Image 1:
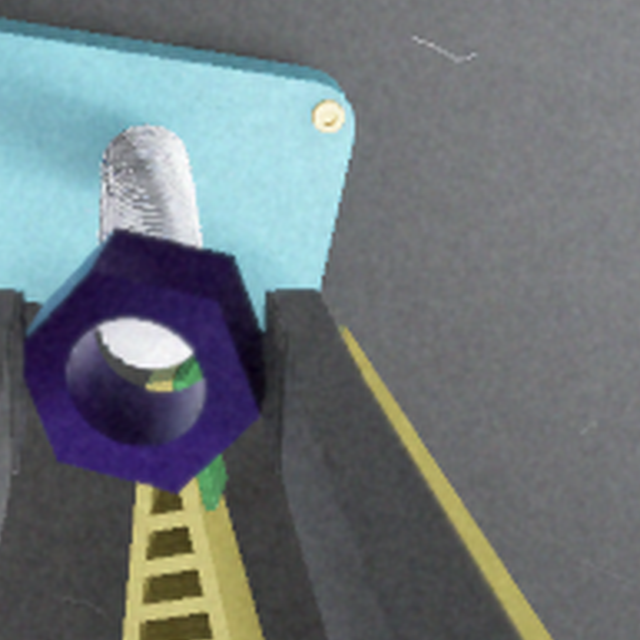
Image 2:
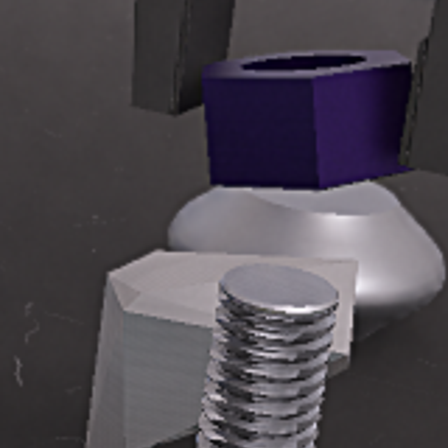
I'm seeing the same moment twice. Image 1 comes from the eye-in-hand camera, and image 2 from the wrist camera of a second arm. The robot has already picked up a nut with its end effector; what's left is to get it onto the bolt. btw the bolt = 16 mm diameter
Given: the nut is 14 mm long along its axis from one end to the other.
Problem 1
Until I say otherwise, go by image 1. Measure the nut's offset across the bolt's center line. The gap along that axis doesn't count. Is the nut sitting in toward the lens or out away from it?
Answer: in
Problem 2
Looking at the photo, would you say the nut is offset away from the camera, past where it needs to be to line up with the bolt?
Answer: No
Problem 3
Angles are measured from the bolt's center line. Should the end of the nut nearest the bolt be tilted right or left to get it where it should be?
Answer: left
